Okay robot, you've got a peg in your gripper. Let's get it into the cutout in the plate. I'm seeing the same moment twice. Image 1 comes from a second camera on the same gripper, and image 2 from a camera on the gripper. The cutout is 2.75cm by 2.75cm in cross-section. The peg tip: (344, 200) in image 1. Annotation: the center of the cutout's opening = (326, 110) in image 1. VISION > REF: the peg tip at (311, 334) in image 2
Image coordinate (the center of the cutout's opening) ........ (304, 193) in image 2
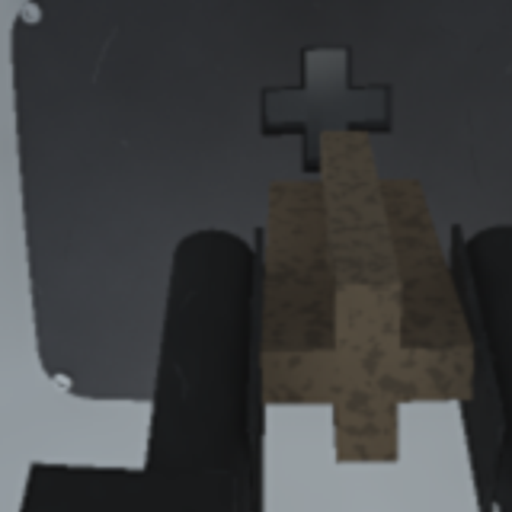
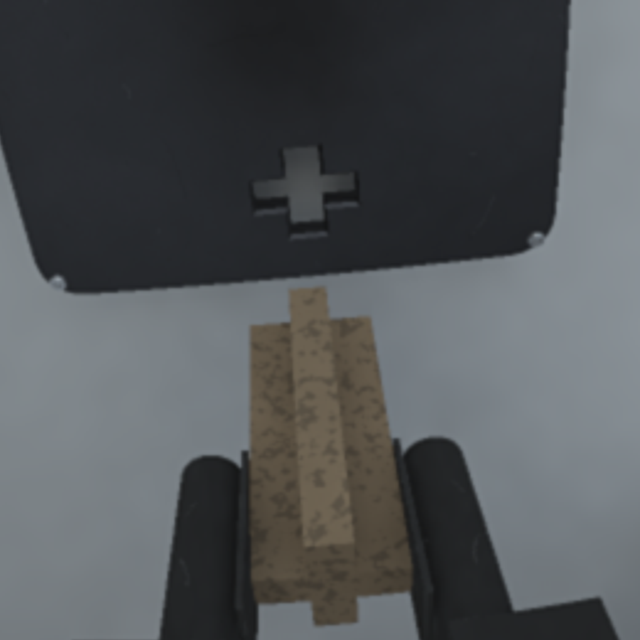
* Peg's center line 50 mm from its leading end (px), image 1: (361, 327)
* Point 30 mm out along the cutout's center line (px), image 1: (331, 151)
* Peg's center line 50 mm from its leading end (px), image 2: (326, 520)
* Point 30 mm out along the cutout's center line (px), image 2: (310, 260)
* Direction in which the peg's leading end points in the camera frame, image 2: [-0.07, -0.49, 0.87]
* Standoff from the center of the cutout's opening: 57.2 mm
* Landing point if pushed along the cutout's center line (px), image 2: (299, 192)
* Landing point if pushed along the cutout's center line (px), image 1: (333, 112)

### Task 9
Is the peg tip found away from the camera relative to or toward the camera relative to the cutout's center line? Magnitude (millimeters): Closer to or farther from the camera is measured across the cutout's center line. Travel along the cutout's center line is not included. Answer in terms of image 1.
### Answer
Away, 0.5 mm
